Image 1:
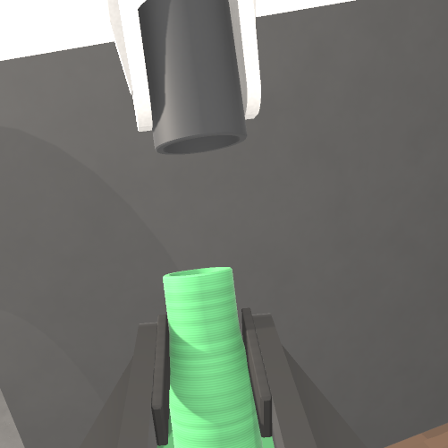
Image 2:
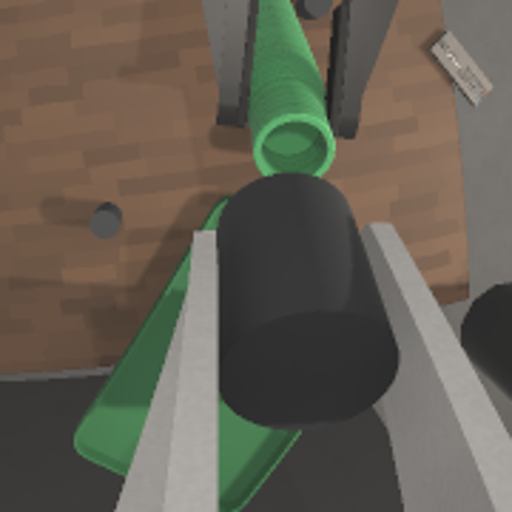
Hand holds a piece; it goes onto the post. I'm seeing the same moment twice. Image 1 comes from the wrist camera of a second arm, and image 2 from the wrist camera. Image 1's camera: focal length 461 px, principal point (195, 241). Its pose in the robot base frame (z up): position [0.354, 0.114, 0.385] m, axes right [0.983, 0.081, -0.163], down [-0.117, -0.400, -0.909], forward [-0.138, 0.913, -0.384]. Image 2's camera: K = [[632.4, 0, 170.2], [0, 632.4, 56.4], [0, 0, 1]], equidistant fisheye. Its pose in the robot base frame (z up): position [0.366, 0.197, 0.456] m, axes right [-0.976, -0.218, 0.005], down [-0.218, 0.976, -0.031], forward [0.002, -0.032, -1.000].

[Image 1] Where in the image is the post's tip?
(197, 271)
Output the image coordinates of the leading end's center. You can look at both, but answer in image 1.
(201, 145)
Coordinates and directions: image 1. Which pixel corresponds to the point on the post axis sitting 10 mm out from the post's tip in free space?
(191, 227)
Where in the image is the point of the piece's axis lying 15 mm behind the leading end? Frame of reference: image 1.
(191, 76)
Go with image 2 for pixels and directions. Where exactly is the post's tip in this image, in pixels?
(294, 151)
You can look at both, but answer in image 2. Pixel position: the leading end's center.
(285, 230)
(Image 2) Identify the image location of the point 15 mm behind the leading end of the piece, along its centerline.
(296, 296)
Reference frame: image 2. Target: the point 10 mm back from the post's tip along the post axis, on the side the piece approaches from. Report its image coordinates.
(300, 178)
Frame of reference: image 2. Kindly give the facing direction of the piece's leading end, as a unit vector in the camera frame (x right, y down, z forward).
[0.06, -0.33, 0.94]
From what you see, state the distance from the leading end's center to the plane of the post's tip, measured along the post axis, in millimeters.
27.6
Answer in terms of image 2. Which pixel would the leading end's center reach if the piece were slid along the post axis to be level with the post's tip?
(272, 145)
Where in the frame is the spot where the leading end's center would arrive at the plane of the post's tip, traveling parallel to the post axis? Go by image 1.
(216, 269)
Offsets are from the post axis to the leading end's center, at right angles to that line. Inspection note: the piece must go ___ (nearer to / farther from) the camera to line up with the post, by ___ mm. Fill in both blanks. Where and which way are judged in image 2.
Farther from, 2.2 mm
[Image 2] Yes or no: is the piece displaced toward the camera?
Yes
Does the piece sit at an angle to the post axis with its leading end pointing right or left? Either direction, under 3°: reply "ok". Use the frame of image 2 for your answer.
ok
